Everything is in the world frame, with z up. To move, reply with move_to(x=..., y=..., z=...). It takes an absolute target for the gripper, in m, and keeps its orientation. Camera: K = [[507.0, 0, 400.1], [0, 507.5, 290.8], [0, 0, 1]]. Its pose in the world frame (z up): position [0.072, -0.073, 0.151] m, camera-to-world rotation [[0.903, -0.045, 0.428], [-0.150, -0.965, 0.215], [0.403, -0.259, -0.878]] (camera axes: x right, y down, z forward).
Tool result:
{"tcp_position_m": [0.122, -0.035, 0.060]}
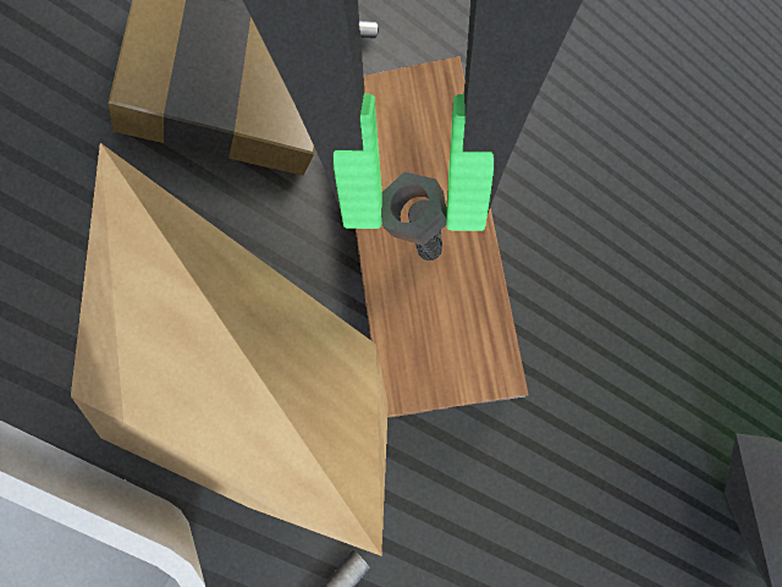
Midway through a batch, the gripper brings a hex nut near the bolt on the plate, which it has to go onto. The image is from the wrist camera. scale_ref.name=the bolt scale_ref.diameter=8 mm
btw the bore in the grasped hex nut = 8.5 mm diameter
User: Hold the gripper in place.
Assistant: move_to(x=0.122, y=-0.035, z=0.060)
